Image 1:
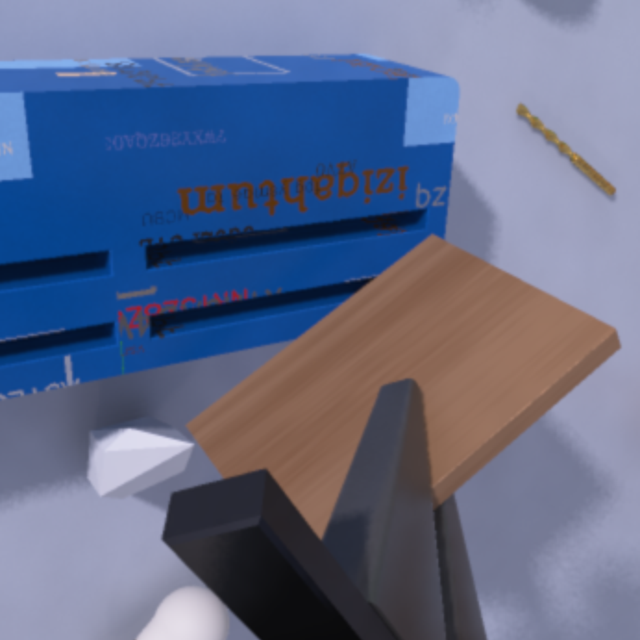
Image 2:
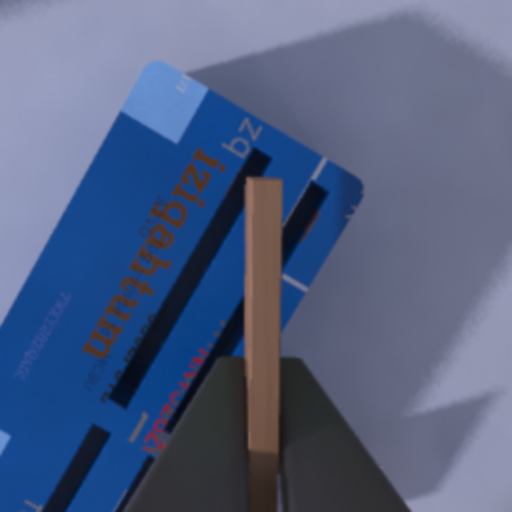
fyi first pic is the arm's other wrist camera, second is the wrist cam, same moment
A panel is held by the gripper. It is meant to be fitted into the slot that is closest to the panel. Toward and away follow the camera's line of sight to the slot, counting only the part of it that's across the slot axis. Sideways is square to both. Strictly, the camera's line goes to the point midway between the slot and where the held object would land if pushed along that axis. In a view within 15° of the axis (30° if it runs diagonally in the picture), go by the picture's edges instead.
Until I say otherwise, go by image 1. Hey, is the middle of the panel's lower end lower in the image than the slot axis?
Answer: Yes
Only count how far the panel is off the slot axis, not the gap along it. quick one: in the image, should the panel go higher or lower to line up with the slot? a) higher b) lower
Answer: a
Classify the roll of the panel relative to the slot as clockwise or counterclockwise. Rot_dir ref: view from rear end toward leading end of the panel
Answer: Counterclockwise
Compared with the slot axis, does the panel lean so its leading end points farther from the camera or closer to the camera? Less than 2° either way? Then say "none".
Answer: none
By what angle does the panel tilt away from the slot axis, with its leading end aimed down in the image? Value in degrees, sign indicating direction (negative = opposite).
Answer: 0
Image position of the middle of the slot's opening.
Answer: (298, 301)
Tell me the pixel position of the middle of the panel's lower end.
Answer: (317, 333)
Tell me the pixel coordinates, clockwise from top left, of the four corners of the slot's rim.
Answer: (150, 316), (422, 269), (420, 288), (151, 338)
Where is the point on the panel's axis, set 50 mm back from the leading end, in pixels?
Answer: (452, 445)
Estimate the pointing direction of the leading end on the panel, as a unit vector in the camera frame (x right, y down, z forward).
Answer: [-0.50, -0.38, 0.78]
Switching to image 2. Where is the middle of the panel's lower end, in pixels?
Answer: (255, 332)
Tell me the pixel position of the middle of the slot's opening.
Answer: (245, 313)
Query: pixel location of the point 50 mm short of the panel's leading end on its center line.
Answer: (263, 389)
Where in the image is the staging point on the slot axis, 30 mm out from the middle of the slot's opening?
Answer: (250, 338)
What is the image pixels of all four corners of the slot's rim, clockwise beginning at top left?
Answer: (312, 180), (331, 192), (182, 440), (164, 430)
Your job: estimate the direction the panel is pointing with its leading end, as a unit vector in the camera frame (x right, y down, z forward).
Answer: [0.03, -0.13, 0.99]
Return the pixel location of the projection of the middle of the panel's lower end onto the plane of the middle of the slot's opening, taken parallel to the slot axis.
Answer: (253, 323)
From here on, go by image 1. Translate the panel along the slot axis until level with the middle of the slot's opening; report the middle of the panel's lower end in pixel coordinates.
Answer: (293, 312)
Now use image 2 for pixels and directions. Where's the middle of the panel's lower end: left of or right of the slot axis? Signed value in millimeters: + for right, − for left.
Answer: 1.7
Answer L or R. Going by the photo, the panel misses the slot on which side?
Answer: R
